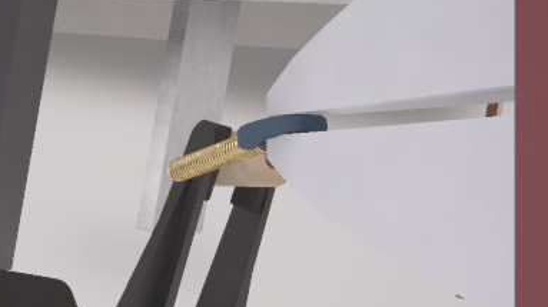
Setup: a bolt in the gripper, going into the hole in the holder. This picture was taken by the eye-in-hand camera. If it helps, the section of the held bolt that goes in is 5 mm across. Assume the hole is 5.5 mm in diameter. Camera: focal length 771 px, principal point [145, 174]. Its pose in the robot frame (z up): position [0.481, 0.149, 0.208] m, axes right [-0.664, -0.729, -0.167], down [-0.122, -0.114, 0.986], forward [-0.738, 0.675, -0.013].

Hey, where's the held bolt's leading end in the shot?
[176, 170]
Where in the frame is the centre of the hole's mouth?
[274, 157]
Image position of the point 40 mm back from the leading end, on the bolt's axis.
[296, 127]
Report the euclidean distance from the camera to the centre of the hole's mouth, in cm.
18.6 cm
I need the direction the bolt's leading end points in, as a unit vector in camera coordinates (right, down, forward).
[-0.49, 0.18, 0.85]
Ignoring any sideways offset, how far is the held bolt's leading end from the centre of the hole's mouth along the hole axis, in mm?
1 mm
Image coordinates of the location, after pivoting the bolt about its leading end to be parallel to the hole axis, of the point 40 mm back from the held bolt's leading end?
[303, 170]
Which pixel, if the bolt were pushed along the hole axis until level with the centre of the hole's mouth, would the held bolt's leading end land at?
[175, 170]
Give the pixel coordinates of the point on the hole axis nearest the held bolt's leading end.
[275, 157]
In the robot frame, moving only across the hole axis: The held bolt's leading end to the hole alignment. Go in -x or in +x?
-x
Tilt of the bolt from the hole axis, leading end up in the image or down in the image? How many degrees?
Down, 11°
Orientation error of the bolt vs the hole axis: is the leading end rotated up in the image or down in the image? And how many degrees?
Down, 11°
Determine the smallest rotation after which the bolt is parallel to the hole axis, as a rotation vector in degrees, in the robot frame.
[-10, -3, -3]
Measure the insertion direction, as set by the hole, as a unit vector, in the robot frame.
[-0.29, 0.95, 0.08]
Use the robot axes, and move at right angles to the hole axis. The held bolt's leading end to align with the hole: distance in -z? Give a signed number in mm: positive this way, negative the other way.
+7
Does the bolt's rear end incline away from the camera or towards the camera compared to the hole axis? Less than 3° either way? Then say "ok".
ok
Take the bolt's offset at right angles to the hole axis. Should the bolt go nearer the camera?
No
